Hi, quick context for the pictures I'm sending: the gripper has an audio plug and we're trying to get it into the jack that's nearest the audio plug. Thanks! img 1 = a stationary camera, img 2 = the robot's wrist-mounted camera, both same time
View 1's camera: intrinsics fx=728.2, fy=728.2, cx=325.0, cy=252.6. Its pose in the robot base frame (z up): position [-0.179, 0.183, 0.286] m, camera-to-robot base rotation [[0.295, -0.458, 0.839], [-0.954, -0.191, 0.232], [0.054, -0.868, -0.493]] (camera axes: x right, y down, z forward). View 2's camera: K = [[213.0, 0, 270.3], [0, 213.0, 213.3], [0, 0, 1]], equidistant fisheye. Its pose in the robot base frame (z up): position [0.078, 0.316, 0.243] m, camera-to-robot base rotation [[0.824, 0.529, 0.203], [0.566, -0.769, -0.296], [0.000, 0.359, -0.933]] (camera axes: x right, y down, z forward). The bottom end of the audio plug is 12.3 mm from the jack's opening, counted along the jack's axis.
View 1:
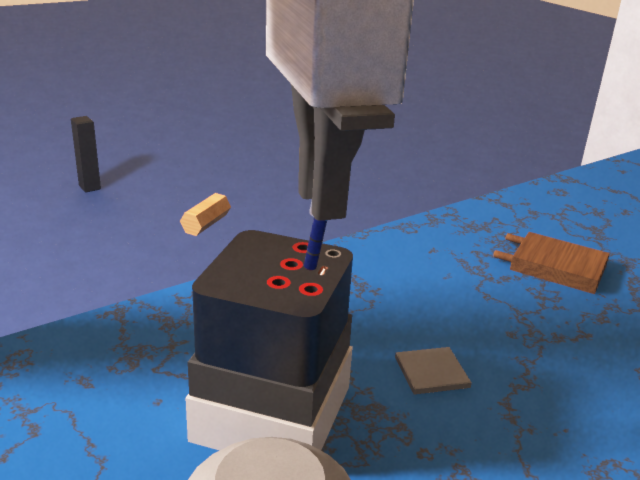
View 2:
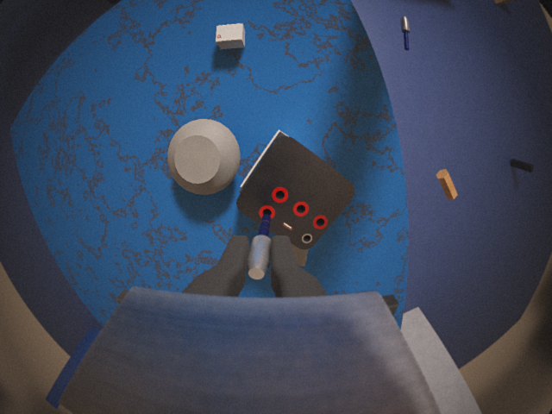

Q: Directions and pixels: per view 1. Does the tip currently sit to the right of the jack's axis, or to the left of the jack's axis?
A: left
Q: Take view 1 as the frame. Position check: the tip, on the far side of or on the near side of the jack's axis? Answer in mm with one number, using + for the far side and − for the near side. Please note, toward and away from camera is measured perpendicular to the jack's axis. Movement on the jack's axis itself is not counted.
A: -0.4
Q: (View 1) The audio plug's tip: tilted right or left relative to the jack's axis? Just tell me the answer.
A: left
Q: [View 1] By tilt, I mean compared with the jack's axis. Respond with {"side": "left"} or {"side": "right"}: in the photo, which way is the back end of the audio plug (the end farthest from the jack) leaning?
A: {"side": "right"}
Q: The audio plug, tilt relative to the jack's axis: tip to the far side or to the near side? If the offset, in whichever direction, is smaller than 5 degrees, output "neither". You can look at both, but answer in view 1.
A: neither
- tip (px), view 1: [309, 267]
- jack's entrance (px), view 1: [310, 289]
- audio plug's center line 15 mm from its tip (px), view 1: [315, 241]
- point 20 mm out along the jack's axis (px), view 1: [312, 253]
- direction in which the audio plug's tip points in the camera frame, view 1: [-0.19, 0.84, 0.51]
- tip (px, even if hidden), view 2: [266, 217]
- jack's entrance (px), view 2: [267, 212]
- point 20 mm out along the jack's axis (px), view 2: [266, 223]
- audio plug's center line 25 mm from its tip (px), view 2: [262, 238]
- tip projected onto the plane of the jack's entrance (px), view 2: [266, 211]
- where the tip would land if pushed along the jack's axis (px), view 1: [308, 289]
